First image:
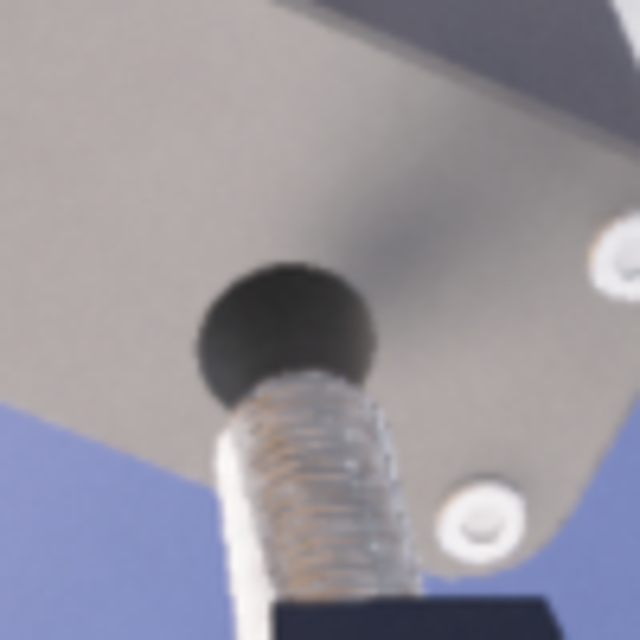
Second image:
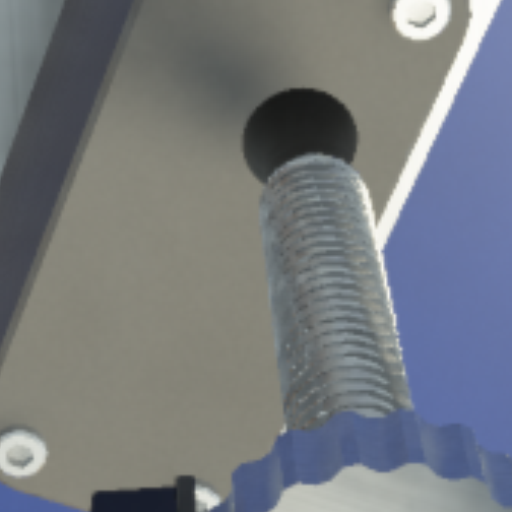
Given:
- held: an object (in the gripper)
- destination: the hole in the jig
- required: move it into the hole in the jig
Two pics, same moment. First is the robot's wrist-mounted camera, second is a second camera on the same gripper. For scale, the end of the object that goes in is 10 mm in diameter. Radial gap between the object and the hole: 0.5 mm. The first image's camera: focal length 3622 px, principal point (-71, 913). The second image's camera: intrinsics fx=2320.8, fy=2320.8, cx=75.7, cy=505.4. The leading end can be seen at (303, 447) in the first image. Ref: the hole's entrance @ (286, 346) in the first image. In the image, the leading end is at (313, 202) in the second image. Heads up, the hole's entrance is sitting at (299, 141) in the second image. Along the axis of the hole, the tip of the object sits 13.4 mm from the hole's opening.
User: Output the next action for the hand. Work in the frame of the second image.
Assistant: It's lined up and straight, so guide it straight in.
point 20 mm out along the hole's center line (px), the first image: (311, 492)
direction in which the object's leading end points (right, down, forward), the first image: [0.01, -0.54, 0.84]
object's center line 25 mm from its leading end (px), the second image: (335, 335)
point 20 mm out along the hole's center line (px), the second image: (315, 235)
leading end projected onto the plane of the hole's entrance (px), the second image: (303, 141)
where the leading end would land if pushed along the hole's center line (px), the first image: (286, 351)
